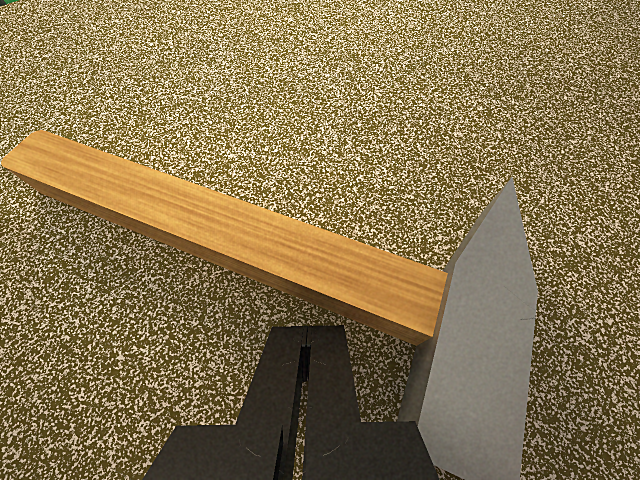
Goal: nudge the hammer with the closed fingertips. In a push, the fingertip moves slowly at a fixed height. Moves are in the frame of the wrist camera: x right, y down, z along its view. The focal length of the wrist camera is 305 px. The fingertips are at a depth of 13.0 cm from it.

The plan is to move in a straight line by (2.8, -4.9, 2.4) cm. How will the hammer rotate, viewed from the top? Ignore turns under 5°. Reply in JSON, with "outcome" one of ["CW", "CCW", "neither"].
{"outcome": "CW"}

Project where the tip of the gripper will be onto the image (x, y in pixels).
(366, 229)

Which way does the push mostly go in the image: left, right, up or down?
up

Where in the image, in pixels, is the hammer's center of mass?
(434, 317)

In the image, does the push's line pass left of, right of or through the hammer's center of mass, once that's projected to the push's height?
Left of it
